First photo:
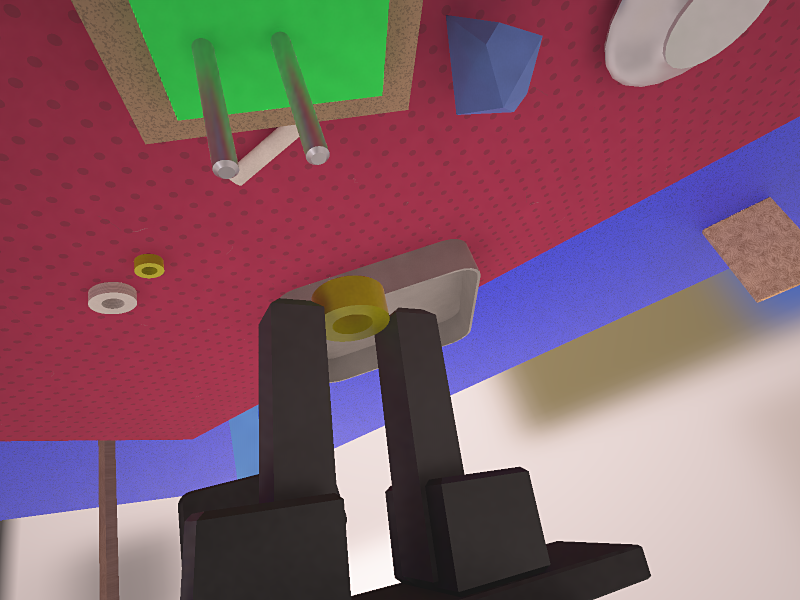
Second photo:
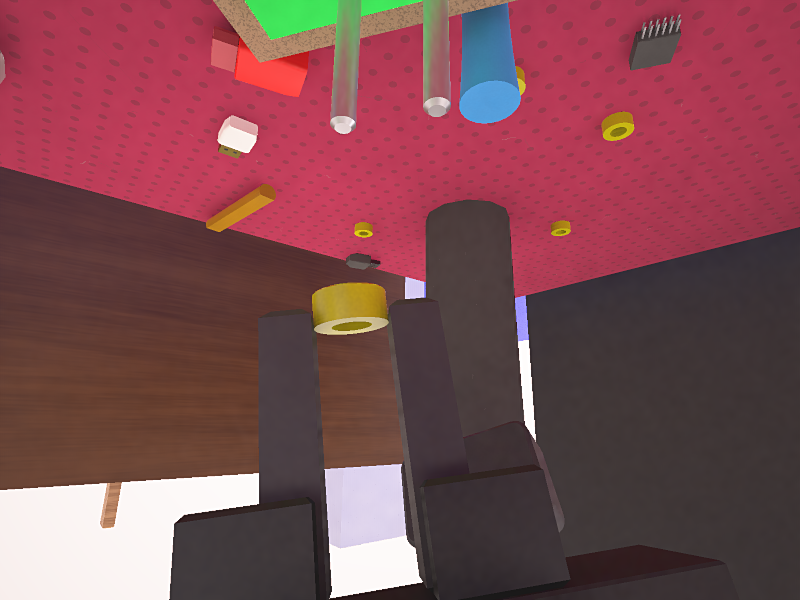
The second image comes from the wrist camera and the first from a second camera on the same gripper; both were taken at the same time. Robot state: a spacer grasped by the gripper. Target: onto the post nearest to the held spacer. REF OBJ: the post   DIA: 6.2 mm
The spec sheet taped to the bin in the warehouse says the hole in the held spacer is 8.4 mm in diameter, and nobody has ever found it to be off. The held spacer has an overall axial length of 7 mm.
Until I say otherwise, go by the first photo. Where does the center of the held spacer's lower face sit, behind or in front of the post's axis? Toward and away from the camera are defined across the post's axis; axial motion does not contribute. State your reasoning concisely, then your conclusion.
The first photo: leading end at [348, 295], post at [318, 158]
The second photo: leading end at [348, 293], post at [342, 128]
Let g be the gap along the axis, d the offset away from the first photo's camera, and s the offset to the right in the first photo
s ≈ -3.2 mm
In the first photo it looks 28.1 mm out along the axis: 0.7 g + 0.72 d + 0.01 s = 28.1
In the second photo it looks 32.6 mm out along the axis: 0.8 g - 0.49 d + 0.34 s = 32.6
Solving: g = 41.4 mm, d = -1.2 mm
=> In front

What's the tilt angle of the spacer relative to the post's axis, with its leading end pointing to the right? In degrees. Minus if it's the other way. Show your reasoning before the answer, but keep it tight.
Leading end at [348, 295]
10 mm back along its center line: [354, 336]
If it were straight, that would be at [360, 336]
The difference has a component of 5.7 px to the left
At about 4.93 px/mm, that's 5.7 / 4.93 = 1.2 mm
Its rear end leans asin(1.2 / 10) = 7° that way, so its leading end points to the right
=> +7

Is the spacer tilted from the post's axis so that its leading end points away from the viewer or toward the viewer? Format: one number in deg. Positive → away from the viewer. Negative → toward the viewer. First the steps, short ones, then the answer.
Leading end at [348, 295]
10 mm back along its center line: [354, 336]
If it were straight, that would be at [360, 336]
The difference has a component of 1.2 px toward the viewer
At about 1.92 px/mm, that's 1.2 / 1.92 = 0.6 mm
Its rear end leans asin(0.6 / 10) = 3° that way, so its leading end points away from the viewer
=> +3

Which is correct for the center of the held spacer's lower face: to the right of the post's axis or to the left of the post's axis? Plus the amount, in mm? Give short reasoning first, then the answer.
Leading end at [348, 295], post at [318, 158]
Gap along the axis ≈ 41.5 mm
Pushed straight on, it lands at [306, 159]
Its miss has a component of 12.3 px to the left
Scale that way ≈ 3.9 px/mm
Offset = 12.3 / 3.9 = 3.2 mm
=> 3.2 mm left
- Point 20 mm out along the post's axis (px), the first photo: [338, 217]
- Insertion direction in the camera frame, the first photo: [-0.31, -0.85, 0.43]
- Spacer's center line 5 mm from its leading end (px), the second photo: [350, 316]
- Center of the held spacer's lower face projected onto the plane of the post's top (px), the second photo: [356, 127]
